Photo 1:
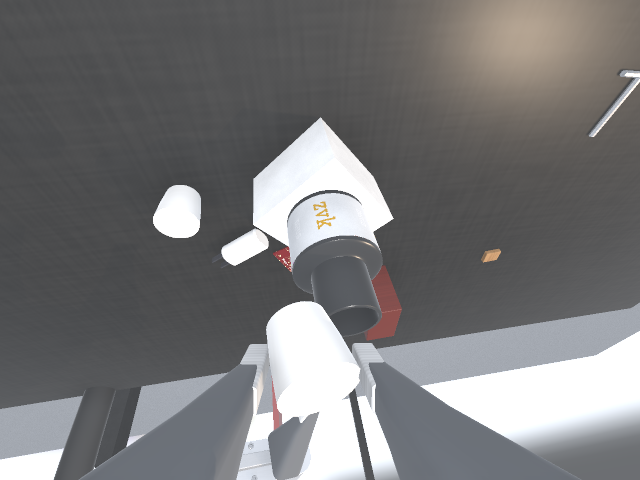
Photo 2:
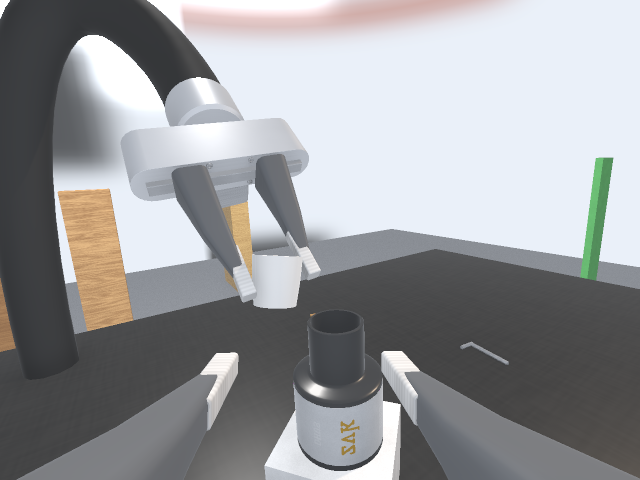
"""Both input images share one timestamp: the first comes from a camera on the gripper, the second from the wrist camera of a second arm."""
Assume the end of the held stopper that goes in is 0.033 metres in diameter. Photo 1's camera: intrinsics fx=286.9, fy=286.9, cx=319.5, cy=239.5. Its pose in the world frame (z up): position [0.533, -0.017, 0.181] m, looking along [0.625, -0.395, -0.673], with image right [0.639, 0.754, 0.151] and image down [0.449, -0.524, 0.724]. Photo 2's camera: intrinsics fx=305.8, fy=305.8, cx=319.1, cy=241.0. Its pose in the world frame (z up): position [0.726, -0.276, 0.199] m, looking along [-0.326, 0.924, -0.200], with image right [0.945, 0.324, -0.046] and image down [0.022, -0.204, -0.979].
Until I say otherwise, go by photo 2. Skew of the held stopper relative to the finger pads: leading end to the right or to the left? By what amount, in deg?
left, 18°
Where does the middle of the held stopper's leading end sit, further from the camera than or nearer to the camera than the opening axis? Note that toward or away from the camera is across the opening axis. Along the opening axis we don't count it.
further
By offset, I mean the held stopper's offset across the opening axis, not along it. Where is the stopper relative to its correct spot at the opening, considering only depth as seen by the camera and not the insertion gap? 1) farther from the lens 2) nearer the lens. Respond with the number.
1
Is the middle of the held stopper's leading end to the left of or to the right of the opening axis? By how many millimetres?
left, 40.1 mm
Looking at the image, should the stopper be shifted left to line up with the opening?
No
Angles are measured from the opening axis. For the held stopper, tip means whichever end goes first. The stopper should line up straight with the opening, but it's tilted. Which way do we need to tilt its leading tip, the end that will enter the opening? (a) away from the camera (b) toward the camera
a
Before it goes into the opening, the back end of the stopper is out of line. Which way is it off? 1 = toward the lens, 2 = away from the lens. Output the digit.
2
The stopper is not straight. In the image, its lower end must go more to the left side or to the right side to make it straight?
right
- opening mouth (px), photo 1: (350, 322)
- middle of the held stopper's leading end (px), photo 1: (296, 323)
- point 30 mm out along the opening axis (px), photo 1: (363, 376)
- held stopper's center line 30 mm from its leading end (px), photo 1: (317, 381)
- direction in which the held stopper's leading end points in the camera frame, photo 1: [-0.35, -0.56, 0.75]
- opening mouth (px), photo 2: (335, 320)
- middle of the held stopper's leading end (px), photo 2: (275, 304)
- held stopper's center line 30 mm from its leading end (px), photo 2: (277, 261)
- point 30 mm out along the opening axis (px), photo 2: (333, 277)
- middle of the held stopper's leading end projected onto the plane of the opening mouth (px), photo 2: (276, 318)
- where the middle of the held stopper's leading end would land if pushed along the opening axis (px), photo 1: (294, 305)
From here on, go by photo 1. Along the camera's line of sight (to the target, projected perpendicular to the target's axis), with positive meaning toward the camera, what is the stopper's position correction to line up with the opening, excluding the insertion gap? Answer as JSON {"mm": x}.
{"mm": -30.7}
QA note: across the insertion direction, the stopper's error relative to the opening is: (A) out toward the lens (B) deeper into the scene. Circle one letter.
A
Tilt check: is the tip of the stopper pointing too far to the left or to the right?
left
